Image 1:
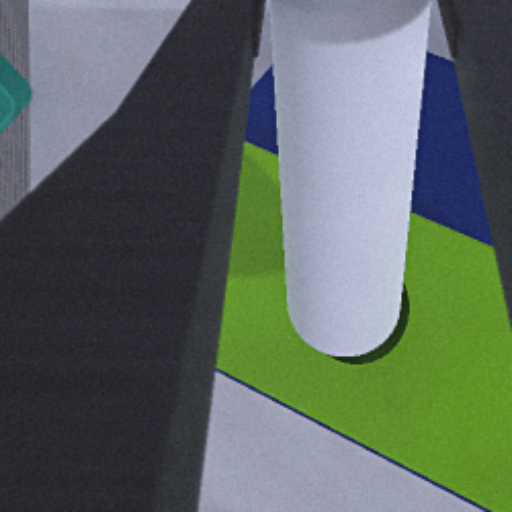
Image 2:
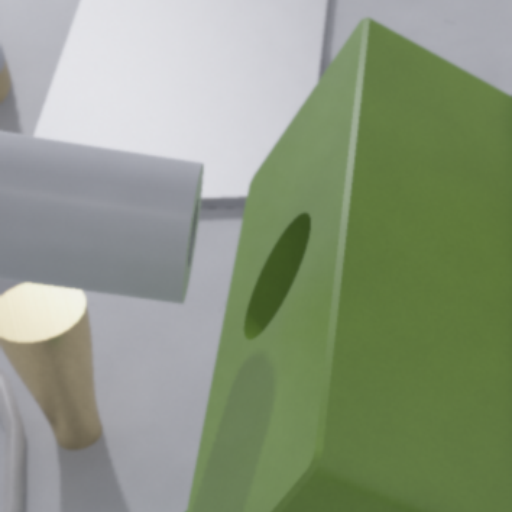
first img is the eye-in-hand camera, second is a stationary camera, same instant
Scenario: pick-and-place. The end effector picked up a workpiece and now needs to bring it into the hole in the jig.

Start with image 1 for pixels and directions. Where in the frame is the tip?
(343, 300)
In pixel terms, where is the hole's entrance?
(356, 306)
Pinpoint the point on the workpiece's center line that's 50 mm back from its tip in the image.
(346, 173)
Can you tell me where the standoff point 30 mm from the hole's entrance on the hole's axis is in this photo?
(338, 287)
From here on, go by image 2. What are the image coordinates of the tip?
(193, 233)
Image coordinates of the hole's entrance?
(277, 275)
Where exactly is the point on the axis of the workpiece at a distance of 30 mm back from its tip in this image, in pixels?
(16, 207)
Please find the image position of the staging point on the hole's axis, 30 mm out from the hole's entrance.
(122, 205)
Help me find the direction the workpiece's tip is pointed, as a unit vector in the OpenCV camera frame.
[0.97, 0.14, 0.22]
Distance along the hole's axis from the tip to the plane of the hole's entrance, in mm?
17.1 mm
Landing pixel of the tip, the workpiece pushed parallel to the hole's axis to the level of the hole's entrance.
(279, 272)
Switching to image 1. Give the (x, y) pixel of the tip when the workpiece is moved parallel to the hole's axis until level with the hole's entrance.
(353, 310)
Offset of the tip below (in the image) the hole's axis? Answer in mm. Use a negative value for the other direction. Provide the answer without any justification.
+0.9
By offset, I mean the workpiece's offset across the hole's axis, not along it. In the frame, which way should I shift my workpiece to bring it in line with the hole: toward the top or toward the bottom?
top
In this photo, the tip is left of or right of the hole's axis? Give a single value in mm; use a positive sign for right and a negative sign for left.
-0.6
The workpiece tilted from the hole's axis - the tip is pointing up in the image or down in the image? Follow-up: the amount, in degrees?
down, 19.6 degrees
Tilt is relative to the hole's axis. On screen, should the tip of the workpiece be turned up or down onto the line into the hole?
up
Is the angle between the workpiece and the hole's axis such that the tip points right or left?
left
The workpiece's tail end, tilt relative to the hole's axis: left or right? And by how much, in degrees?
right, 8.3 degrees
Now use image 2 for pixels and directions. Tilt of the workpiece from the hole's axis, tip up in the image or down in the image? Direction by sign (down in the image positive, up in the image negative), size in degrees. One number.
-16.7
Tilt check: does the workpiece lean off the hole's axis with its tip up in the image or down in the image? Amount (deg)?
up, 16.7 degrees
